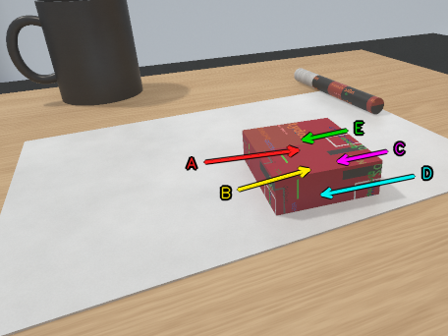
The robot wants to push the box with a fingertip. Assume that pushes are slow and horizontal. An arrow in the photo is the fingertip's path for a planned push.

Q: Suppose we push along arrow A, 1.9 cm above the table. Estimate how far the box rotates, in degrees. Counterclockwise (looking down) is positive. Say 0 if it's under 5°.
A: 0
